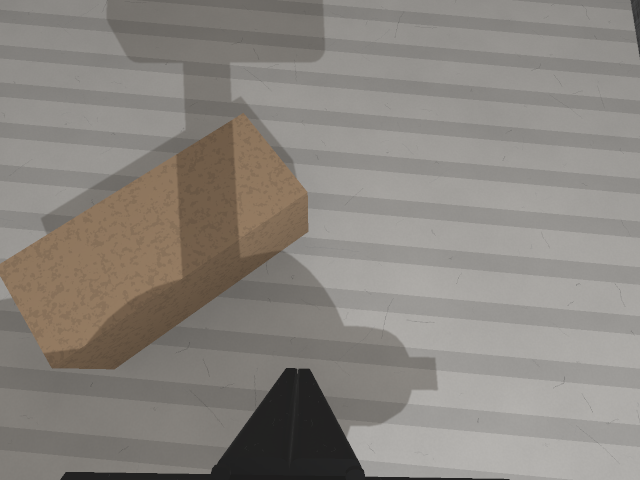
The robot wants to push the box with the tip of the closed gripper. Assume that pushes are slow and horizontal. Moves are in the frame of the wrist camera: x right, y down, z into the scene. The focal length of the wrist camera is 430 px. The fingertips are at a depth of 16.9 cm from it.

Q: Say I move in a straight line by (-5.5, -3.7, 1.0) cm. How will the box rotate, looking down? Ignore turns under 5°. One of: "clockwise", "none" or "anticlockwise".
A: clockwise

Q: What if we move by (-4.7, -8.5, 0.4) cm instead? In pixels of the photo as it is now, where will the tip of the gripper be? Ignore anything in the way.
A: (183, 162)

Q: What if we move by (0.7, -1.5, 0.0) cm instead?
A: (314, 338)
